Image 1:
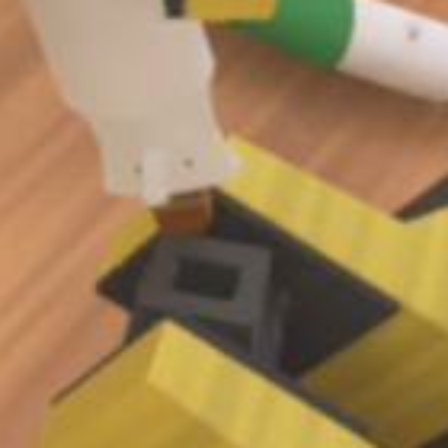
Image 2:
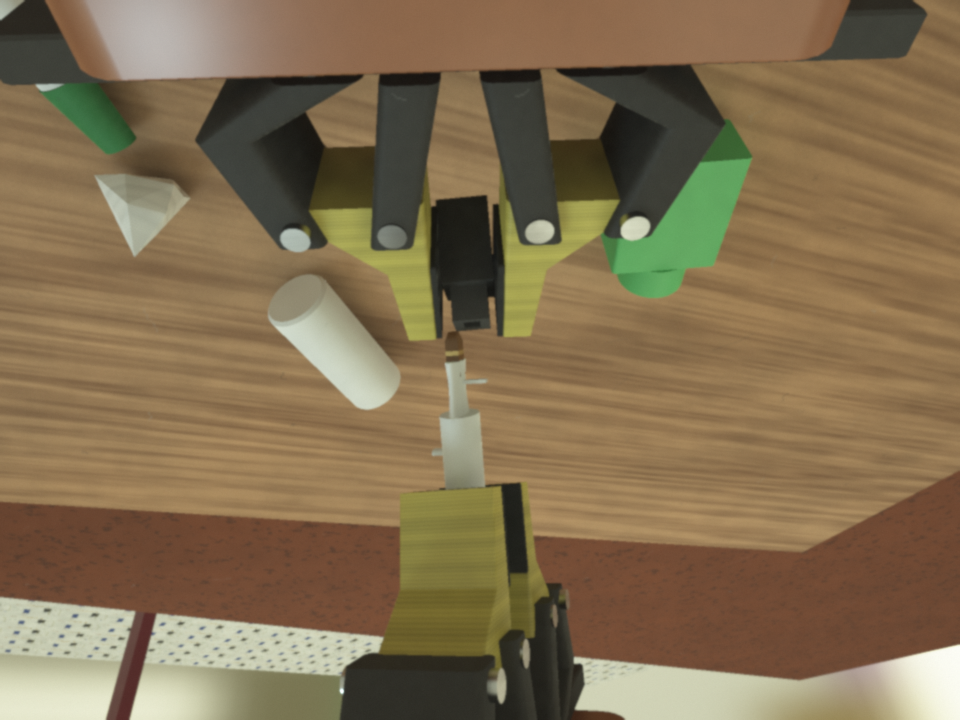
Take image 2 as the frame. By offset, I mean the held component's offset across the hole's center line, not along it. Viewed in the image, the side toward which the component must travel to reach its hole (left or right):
Right

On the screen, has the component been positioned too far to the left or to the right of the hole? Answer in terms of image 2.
It has been positioned too far to the left.

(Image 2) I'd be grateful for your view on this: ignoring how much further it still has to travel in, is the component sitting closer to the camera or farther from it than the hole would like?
farther

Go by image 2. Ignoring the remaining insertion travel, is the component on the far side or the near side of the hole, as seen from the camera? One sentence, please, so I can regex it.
It is on the far side.

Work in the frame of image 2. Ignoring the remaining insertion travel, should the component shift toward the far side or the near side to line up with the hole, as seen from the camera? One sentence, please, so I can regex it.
It should shift toward the near side.

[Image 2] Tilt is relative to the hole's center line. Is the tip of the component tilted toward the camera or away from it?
toward

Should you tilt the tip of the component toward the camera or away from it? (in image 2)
away

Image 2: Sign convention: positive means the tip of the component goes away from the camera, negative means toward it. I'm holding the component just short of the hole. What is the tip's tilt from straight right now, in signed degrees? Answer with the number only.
-15
